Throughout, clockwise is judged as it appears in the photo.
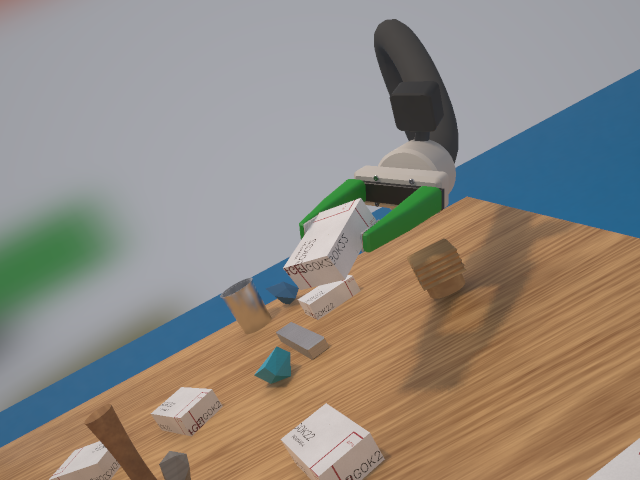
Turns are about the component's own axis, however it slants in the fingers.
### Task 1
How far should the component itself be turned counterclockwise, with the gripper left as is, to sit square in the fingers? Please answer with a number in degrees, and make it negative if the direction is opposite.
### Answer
-23
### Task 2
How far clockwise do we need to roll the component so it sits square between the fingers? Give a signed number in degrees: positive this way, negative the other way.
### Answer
+23
